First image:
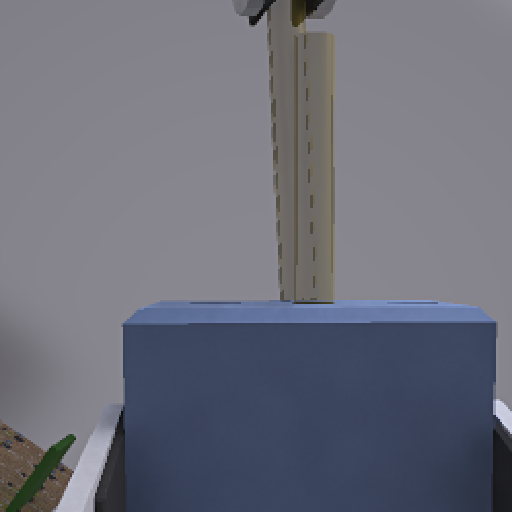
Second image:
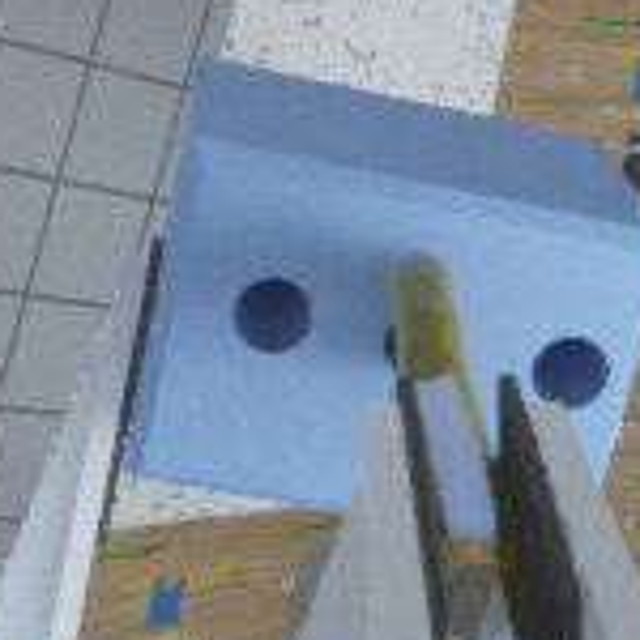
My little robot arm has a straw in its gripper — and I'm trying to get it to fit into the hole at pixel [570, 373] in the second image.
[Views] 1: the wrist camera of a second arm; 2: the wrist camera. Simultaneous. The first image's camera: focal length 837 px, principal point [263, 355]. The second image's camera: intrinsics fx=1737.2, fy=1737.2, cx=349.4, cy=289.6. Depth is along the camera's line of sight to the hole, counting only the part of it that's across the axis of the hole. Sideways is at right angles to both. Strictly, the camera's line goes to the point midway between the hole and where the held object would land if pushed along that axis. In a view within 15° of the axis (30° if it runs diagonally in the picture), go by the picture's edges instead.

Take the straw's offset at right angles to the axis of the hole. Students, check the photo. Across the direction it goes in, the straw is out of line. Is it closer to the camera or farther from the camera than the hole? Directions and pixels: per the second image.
Closer
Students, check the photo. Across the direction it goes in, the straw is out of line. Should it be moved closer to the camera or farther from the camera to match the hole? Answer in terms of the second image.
Farther
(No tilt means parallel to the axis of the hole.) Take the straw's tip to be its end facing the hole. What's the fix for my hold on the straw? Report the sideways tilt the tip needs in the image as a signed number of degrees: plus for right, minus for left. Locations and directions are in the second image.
-2°
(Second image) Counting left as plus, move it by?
-12.1 mm
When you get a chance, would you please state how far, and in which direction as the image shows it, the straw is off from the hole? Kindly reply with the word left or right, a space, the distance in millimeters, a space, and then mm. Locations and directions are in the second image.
left 12.1 mm
